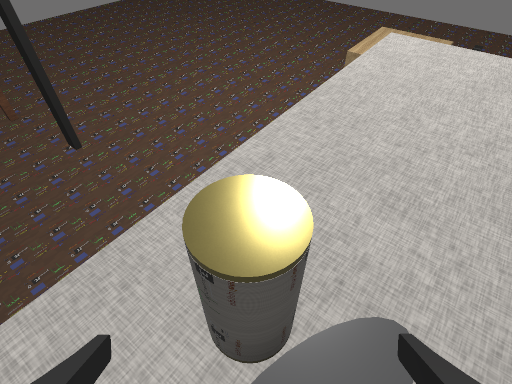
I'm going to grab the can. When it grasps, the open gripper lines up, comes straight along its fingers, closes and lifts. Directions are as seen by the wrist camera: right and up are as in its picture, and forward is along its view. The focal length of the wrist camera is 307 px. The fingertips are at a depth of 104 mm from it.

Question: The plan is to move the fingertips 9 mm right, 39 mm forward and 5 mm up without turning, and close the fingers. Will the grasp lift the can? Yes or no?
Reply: No
